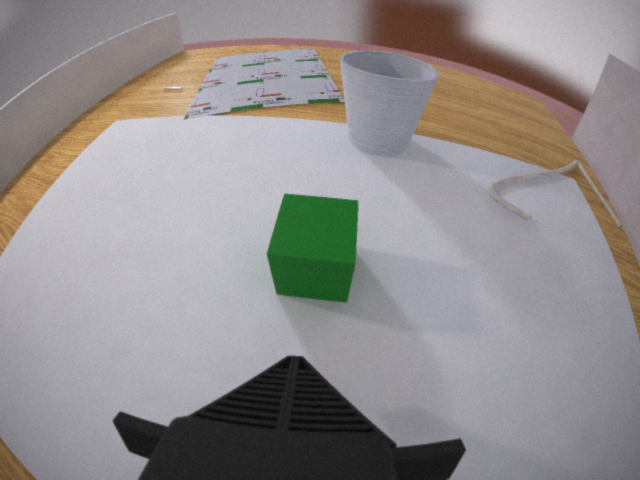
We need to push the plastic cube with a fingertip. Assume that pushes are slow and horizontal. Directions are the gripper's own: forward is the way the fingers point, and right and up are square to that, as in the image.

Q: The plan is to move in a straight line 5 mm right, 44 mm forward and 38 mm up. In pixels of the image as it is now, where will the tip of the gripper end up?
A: [313, 257]

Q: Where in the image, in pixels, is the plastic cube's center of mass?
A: [316, 249]

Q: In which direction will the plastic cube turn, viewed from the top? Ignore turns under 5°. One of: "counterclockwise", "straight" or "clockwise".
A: straight

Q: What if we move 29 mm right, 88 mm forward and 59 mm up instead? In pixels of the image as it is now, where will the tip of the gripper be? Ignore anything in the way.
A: [351, 210]

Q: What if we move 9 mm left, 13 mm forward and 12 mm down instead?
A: [281, 366]

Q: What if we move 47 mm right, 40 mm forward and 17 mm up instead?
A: [386, 296]
